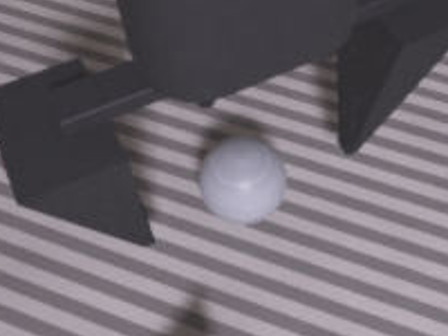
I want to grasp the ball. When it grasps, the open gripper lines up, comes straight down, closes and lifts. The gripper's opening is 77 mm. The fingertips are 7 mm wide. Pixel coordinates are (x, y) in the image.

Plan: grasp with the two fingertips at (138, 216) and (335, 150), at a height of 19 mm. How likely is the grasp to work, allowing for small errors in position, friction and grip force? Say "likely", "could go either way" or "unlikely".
likely
